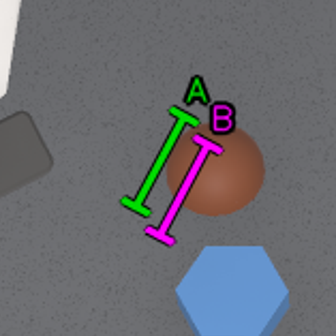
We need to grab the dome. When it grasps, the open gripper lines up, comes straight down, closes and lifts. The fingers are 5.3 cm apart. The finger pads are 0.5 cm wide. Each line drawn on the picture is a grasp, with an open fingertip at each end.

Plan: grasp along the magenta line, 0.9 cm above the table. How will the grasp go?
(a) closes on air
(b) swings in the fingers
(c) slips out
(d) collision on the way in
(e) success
d
